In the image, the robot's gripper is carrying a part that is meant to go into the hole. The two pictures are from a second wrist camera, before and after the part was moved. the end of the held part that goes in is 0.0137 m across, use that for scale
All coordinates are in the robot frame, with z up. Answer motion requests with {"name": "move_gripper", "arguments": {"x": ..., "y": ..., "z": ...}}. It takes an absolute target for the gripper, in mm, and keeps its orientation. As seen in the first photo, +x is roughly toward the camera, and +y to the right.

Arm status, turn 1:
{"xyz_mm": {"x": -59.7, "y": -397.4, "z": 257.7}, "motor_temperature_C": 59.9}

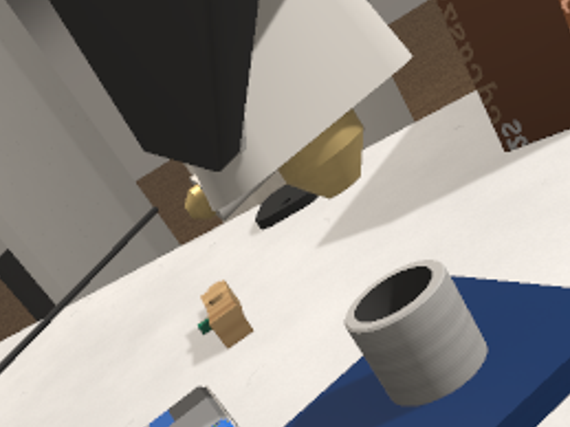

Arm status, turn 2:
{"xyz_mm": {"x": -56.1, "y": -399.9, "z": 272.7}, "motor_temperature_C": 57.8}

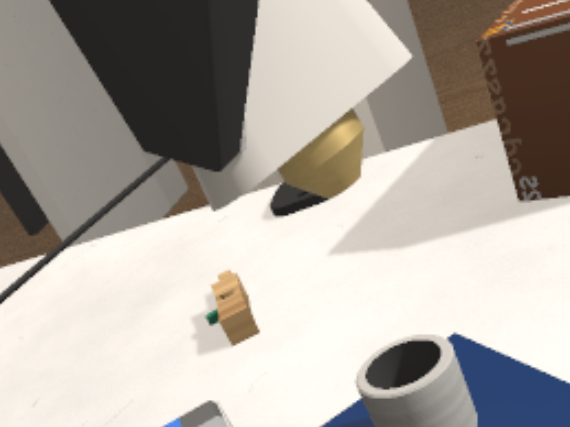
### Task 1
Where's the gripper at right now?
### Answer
{"x": -56.1, "y": -399.9, "z": 272.7}

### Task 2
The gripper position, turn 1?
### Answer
{"x": -59.7, "y": -397.4, "z": 257.7}

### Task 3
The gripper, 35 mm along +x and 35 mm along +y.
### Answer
{"name": "move_gripper", "arguments": {"x": -21.1, "y": -364.9, "z": 272.7}}
